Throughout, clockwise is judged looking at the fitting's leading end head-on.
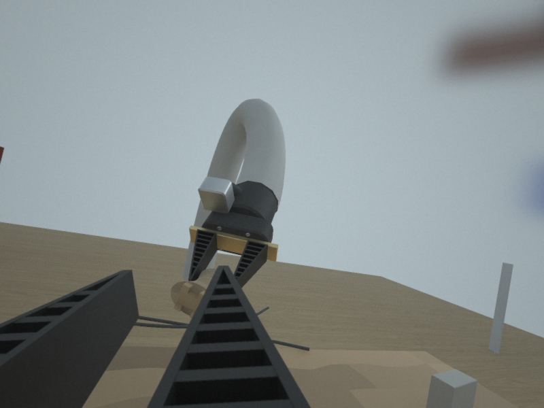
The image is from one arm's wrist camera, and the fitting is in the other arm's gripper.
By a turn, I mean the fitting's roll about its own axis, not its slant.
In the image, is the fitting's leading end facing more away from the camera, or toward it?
toward
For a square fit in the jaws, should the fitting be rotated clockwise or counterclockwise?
counterclockwise
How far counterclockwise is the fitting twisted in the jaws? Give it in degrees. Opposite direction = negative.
-12
